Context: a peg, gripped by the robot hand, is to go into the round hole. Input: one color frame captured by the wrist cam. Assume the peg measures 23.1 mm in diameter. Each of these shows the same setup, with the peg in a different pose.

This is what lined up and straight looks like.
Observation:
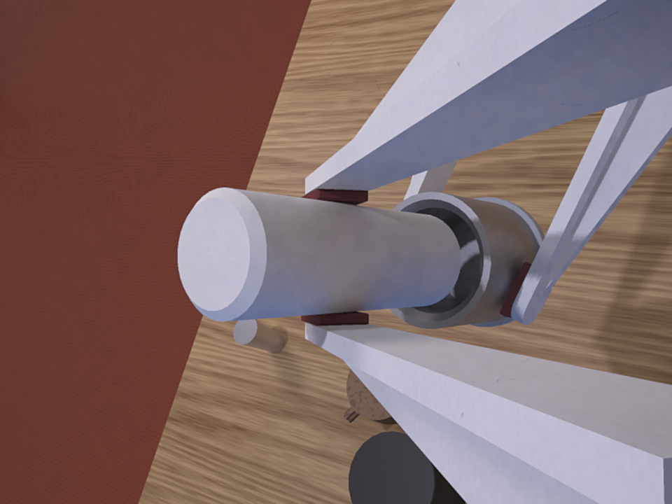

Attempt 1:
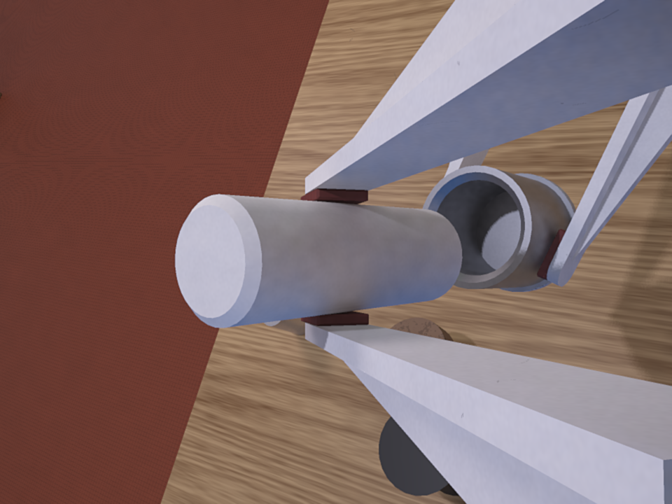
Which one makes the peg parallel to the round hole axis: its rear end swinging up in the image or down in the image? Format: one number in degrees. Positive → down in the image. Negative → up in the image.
-2

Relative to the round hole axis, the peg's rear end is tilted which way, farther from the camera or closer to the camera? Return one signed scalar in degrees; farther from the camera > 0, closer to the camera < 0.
+1

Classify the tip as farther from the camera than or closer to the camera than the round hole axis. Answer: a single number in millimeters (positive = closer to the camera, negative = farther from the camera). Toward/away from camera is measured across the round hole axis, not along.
+1

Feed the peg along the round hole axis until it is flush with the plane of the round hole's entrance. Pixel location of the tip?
(471, 257)

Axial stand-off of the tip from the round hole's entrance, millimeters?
24 mm

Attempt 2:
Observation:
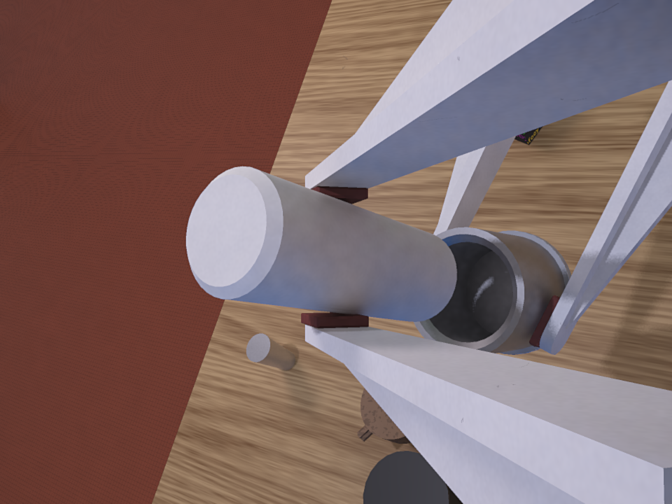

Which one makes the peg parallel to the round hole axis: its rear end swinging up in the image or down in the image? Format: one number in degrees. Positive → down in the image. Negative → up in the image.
+6

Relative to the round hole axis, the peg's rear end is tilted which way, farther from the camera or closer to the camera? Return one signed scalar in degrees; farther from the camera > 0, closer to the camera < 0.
-3

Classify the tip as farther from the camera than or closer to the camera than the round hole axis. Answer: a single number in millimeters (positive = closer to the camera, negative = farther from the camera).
-4

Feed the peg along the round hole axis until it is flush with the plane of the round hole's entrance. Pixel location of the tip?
(447, 278)

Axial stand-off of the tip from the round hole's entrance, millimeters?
15 mm

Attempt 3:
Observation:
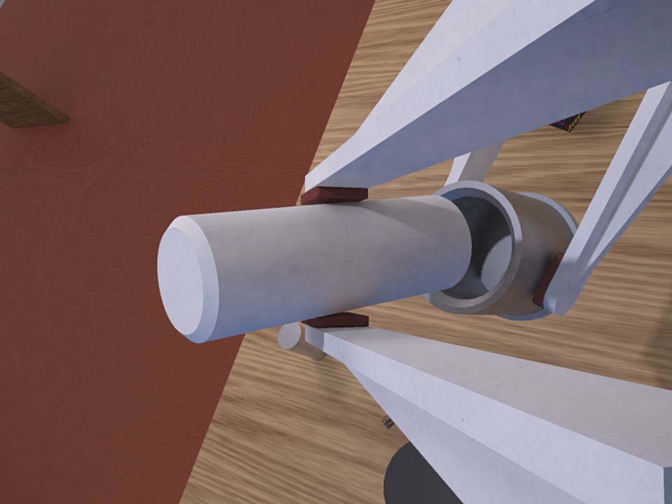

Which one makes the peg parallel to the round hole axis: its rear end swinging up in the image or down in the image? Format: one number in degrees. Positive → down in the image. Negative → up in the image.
-12

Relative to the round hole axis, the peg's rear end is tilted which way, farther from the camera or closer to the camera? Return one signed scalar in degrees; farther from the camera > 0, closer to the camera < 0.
+6

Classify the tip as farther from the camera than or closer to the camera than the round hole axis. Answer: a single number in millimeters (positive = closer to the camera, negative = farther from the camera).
+2

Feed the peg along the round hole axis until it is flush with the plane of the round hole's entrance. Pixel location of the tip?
(468, 246)

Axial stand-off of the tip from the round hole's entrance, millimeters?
13 mm

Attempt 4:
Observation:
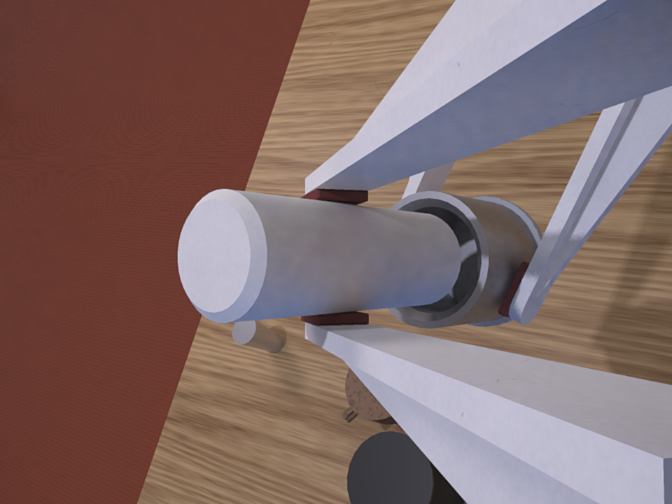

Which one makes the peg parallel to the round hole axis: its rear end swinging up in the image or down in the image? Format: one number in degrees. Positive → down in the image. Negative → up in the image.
0

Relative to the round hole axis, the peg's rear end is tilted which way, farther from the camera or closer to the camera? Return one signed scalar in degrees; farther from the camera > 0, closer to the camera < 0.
0

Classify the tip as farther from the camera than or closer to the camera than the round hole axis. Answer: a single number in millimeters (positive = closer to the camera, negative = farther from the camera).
0

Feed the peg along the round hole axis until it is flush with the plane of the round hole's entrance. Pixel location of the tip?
(425, 259)

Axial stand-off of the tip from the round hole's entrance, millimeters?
1 mm

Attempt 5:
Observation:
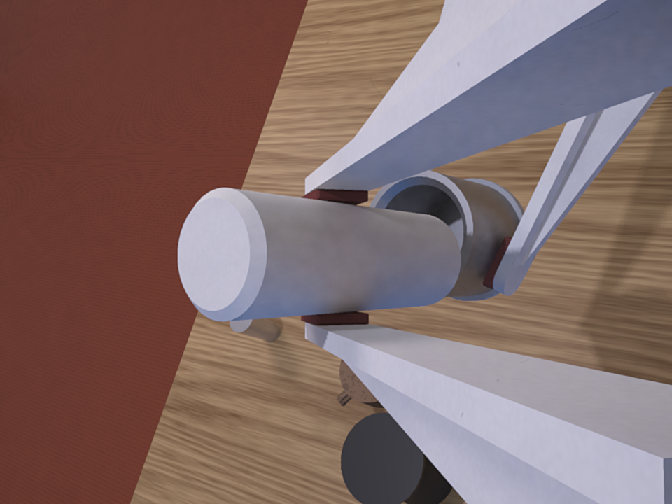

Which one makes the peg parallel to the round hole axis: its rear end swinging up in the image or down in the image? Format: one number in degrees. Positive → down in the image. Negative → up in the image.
-1

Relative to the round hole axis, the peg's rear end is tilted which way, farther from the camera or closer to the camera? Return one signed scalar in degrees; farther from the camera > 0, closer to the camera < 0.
0

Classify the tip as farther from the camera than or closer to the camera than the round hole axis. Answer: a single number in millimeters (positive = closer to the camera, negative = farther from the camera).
+8

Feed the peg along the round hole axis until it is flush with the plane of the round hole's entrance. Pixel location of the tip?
(439, 260)

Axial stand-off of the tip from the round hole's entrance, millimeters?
8 mm

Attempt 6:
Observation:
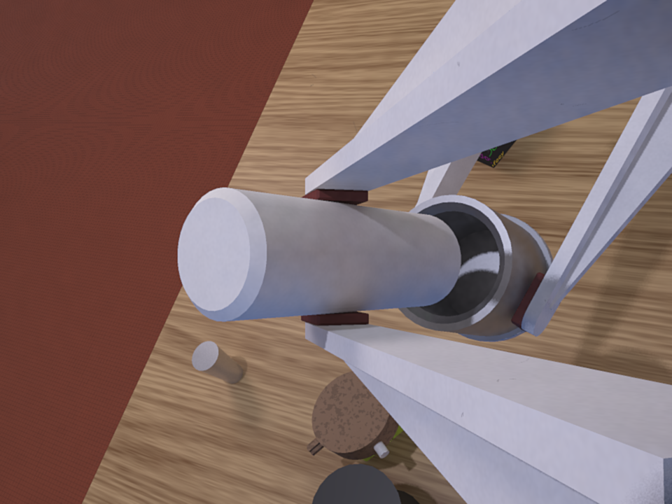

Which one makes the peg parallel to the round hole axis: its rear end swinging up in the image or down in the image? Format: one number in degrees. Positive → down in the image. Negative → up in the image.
-9

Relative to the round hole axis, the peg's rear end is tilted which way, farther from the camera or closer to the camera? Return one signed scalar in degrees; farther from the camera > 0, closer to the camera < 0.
+4

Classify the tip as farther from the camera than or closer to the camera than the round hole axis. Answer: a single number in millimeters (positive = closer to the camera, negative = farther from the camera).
-4

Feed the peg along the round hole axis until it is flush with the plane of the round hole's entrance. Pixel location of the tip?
(430, 262)

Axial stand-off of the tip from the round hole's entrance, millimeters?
4 mm

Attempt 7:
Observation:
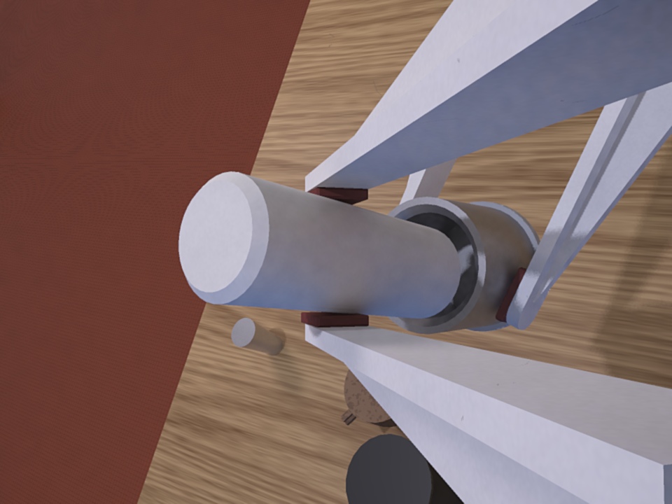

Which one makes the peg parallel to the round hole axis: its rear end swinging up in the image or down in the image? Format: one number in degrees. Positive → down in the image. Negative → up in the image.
+5

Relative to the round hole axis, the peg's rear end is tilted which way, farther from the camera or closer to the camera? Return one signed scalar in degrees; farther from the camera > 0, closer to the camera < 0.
0

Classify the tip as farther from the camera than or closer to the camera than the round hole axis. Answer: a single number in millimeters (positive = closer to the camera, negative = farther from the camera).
+1

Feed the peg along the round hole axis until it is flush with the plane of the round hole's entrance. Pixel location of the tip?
(425, 273)

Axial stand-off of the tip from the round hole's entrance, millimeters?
1 mm
